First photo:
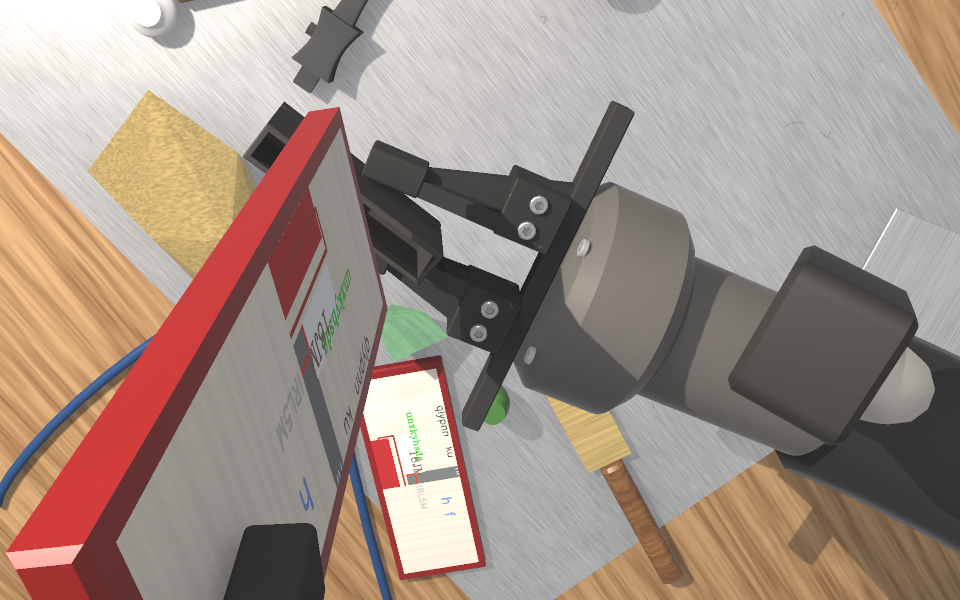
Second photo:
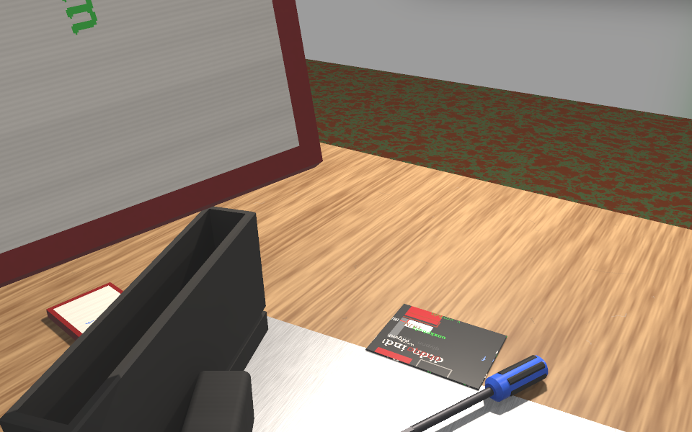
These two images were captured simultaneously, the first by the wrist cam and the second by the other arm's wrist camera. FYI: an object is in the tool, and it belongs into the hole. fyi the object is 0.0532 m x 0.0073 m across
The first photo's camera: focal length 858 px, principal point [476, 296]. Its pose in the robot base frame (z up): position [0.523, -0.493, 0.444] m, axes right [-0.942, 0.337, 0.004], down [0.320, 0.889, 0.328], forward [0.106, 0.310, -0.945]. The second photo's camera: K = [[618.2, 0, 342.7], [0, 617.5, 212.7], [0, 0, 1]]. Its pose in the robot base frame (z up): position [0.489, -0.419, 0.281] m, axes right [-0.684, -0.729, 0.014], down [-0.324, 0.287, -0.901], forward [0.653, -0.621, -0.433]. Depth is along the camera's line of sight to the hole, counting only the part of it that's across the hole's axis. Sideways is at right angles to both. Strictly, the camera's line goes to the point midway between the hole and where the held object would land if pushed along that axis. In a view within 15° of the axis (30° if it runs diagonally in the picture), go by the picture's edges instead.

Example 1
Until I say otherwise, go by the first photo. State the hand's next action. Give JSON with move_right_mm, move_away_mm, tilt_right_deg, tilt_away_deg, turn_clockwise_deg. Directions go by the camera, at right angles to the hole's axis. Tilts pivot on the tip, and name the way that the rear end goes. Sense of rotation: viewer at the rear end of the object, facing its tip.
{"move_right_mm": -1.5, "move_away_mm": 3.5, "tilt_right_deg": 3, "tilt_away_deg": -7, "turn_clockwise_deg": -41}

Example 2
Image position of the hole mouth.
[346, 208]

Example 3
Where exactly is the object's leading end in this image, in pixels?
[351, 213]

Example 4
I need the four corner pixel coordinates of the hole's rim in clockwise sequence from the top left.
[268, 131], [436, 257], [417, 279], [250, 155]

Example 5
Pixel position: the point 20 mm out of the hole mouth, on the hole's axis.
[340, 232]

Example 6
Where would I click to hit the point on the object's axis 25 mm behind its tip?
[333, 258]

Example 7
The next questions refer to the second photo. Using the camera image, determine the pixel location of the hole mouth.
[154, 291]

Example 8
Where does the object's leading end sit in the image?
[160, 218]

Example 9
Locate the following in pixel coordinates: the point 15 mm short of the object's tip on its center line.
[130, 124]

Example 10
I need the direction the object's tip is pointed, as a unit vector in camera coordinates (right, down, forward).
[0.14, 0.87, 0.46]

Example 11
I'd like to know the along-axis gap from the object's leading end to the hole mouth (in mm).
14

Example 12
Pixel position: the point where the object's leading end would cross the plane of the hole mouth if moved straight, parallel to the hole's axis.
[176, 295]

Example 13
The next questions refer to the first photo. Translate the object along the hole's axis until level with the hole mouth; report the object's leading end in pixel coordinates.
[354, 197]

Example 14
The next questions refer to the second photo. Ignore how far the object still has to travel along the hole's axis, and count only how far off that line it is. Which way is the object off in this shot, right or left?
It's off to the right.

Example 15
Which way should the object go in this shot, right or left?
It should go left.

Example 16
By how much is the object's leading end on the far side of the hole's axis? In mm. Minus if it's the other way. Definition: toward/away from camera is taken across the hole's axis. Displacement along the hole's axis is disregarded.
-2

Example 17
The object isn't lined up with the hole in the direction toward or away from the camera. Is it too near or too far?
Too near
